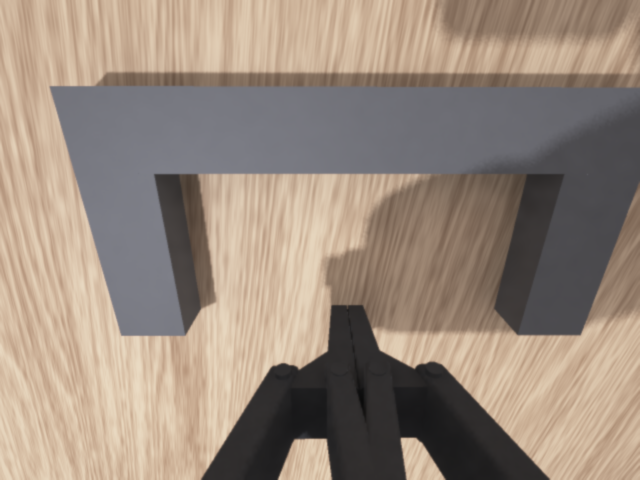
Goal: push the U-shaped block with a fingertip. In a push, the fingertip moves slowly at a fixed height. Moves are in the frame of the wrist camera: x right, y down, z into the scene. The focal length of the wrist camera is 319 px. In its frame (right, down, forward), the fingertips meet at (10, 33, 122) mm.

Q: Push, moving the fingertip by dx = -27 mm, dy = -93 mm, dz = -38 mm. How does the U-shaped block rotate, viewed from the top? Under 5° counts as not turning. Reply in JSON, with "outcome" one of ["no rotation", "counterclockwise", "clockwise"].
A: {"outcome": "clockwise"}

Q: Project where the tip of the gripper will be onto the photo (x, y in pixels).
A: (256, 9)

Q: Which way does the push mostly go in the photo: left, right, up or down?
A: up
